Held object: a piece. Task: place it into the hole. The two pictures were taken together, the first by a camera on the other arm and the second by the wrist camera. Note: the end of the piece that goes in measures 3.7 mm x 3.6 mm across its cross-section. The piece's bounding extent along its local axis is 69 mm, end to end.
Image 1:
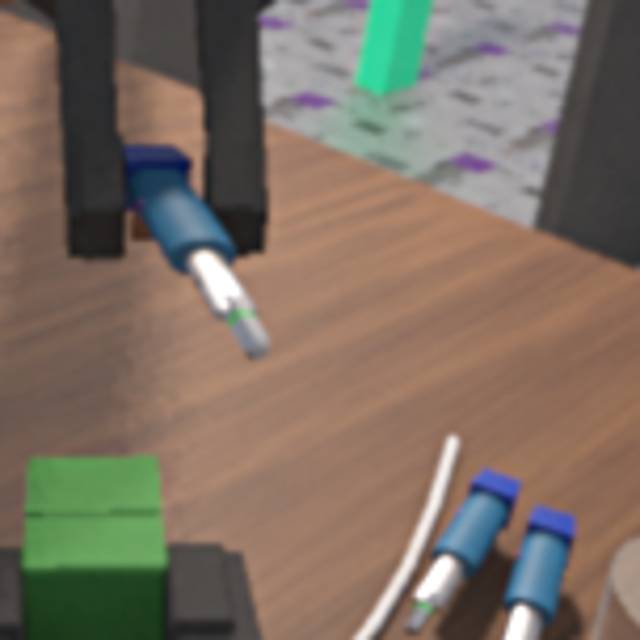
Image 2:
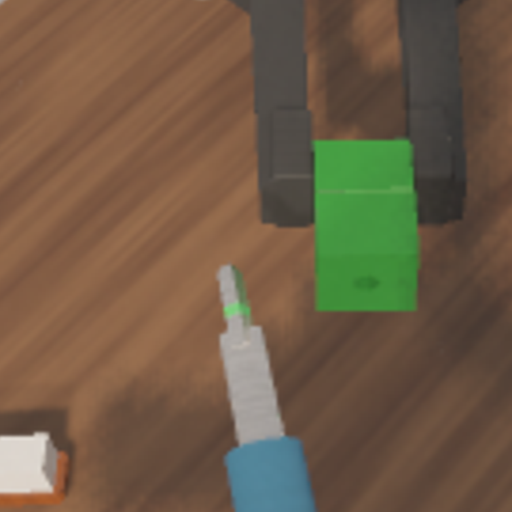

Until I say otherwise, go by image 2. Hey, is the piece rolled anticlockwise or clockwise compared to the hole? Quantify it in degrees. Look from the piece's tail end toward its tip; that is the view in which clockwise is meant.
Unclear from this view: probably between 7 deg clockwise and 31 deg anticlockwise. A closer look or another angle would help.
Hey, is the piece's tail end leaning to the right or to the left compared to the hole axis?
right
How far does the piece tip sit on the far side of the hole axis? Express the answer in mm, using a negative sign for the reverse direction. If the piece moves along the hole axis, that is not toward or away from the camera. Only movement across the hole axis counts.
-17.5
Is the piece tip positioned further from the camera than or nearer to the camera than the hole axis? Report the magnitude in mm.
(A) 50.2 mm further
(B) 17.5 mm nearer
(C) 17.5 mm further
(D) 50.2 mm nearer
B
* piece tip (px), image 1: [259, 352]
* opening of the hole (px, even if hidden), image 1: [93, 513]
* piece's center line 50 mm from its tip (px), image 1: [171, 207]
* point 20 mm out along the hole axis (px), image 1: [92, 433]
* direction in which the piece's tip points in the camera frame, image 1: [0.19, 0.31, -0.93]
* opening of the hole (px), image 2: [366, 283]
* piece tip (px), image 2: [227, 268]
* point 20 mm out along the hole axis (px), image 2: [372, 392]
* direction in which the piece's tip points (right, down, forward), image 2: [-0.18, -0.74, 0.64]
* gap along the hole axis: 9.0 mm
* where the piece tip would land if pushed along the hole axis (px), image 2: [228, 220]
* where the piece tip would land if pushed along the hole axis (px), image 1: [266, 386]
